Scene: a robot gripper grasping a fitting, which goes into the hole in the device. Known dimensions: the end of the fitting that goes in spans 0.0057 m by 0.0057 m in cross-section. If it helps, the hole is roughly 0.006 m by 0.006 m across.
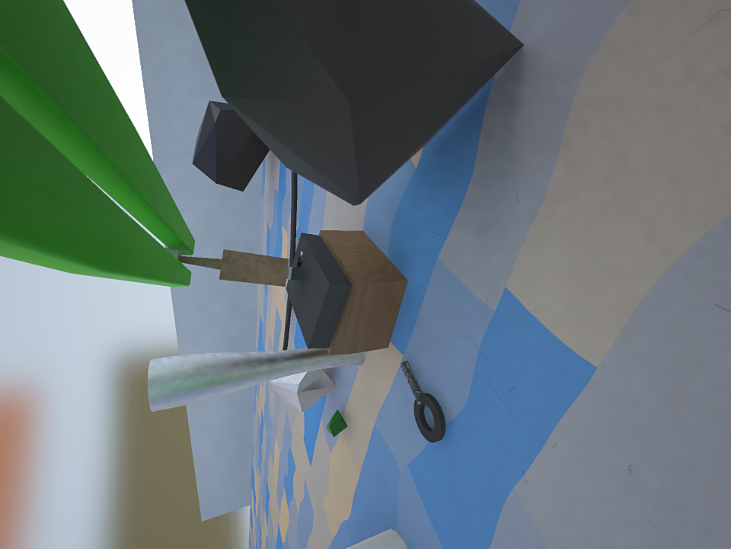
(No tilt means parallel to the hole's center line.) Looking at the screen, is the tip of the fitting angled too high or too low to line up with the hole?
Too low
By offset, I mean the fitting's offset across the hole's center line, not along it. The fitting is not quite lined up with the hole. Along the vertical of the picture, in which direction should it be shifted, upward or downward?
Upward
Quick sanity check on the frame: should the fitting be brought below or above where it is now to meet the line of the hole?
Above
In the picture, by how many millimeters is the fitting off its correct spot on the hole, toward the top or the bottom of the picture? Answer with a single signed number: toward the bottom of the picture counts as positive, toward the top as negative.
+4.7 mm
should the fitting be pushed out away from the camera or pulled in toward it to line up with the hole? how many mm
pushed out away from the camera, 7.4 mm
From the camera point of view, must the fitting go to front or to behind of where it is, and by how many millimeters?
To behind, 7.4 mm
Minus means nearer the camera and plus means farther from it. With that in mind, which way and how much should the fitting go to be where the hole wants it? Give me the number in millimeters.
+7.4 mm
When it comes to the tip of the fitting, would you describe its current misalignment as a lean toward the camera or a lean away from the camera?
Toward
